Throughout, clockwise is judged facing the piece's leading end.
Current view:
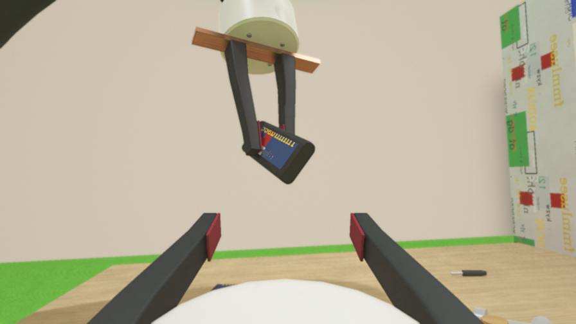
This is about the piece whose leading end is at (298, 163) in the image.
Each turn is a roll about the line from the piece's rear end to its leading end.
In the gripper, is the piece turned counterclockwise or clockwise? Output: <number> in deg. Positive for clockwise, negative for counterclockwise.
28

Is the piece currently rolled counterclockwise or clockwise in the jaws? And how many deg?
clockwise, 28°

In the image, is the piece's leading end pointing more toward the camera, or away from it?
toward
